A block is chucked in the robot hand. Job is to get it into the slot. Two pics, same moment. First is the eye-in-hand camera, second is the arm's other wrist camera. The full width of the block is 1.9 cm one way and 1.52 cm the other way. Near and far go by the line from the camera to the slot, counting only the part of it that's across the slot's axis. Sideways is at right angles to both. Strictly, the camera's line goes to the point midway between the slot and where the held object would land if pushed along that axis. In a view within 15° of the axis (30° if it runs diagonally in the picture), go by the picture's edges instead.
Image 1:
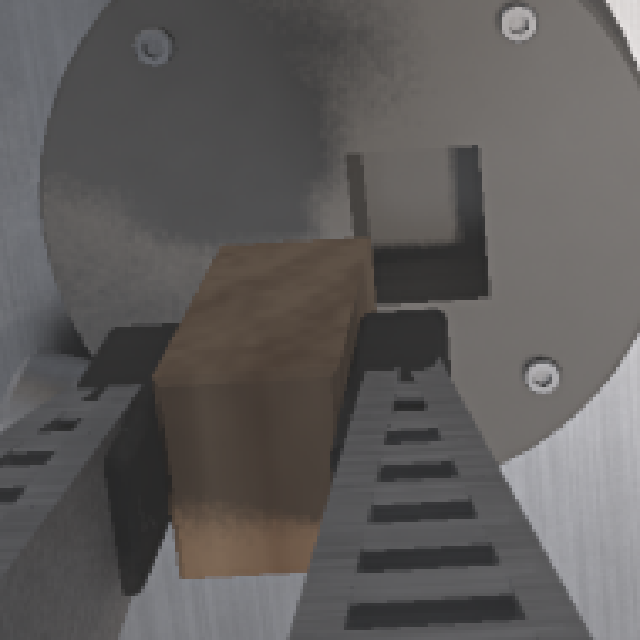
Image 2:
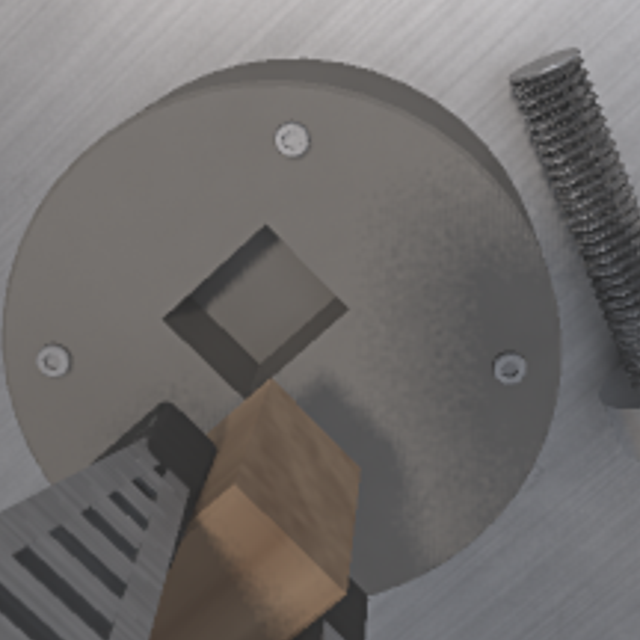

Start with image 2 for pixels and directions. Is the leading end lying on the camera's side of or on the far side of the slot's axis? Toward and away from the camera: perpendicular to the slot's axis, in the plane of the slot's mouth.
Far side
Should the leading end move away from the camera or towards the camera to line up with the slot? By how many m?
Towards, 0.0062 m
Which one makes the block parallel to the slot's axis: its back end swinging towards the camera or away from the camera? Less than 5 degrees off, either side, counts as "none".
none
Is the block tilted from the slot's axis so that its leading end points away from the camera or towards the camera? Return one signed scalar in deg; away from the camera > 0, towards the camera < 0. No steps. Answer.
1
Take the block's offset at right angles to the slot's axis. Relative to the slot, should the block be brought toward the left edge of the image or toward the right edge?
It should be brought toward the left edge.
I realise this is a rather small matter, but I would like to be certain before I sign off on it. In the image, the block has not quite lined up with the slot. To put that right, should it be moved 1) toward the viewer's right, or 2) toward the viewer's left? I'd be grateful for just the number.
2
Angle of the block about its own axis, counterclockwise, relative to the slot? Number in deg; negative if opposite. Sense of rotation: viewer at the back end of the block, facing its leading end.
-1
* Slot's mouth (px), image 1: (418, 227)
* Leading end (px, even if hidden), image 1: (305, 324)
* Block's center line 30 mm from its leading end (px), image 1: (257, 476)
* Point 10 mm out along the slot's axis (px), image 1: (413, 254)
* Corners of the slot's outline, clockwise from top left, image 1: (345, 154), (478, 145), (490, 298), (360, 306)
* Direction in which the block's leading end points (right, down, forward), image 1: [-0.03, -0.27, 0.96]
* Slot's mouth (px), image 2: (255, 314)
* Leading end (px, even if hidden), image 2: (257, 472)
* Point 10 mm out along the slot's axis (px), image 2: (245, 336)
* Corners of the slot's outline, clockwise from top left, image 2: (161, 319), (265, 223), (349, 309), (245, 401)
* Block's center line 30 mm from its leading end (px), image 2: (217, 602)
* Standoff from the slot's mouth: 0.0347 m
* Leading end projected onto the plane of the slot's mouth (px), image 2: (289, 369)
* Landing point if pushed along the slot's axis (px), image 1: (345, 214)
